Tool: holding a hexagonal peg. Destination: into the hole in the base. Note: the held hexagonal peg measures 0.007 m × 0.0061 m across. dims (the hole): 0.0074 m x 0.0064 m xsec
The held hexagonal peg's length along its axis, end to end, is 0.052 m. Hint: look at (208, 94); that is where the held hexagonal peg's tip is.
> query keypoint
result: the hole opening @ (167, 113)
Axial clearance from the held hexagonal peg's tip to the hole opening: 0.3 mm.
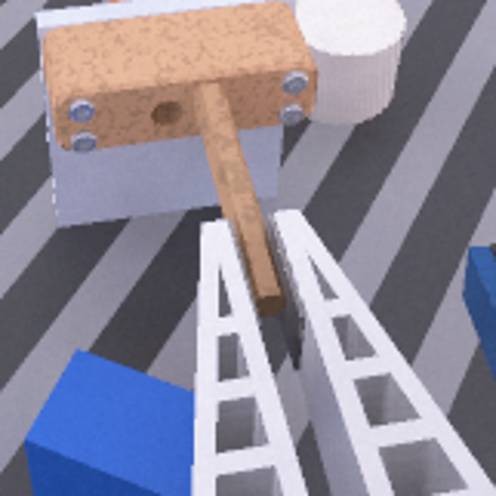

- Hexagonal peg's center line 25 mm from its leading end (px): (234, 187)
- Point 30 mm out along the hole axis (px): (197, 224)
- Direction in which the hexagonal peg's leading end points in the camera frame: [-0.17, -0.72, 0.67]
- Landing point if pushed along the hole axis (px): (207, 94)
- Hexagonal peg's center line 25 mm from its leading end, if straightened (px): (236, 185)
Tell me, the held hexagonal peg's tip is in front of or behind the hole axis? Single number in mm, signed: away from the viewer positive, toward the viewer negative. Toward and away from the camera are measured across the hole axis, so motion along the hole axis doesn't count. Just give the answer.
-2.2
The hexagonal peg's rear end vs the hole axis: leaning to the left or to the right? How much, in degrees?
Left, 1.0°
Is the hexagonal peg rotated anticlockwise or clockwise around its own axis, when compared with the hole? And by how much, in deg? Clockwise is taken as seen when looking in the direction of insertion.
Hard to tell from this view: somewhere between 7.0° clockwise and 23.0° anticlockwise. I'd look again from closer, or from another side.
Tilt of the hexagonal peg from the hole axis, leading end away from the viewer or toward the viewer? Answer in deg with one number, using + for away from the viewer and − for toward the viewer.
-1.3
